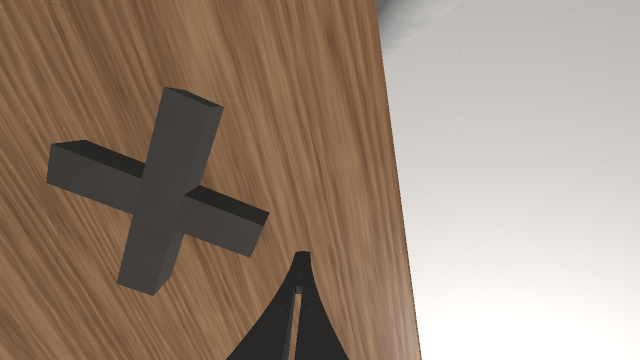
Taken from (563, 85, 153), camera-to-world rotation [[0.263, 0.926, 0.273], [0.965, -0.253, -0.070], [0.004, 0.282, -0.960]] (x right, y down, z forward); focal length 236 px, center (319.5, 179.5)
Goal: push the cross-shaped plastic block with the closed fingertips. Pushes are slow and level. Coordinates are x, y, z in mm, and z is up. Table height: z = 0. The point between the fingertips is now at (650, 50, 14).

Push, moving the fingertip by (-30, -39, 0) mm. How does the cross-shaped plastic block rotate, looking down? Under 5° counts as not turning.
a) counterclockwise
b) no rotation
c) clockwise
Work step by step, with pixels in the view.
The push goes from (303, 254) to (232, 229).
In the view, it goes mostly left.
The center of mass is at (168, 199). Projected to the push's height, it's at (163, 201).
The push's line passes through the center of mass.
Pushing left, through the center of mass, slides it with almost no turn.
Answer: b

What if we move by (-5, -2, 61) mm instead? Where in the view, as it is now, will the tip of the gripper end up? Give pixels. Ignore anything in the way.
(285, 329)

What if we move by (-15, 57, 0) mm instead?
(382, 213)
